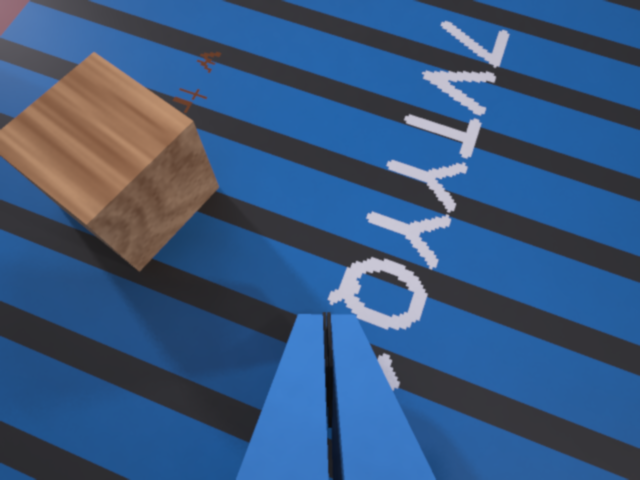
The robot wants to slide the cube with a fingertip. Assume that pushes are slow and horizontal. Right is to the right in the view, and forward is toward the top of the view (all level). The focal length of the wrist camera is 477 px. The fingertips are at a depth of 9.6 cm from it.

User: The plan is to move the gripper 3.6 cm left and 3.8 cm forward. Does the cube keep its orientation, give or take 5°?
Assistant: No

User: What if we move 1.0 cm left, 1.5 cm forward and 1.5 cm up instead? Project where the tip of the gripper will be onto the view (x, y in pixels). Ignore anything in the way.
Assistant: (275, 241)

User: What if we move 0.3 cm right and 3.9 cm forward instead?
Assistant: (339, 169)
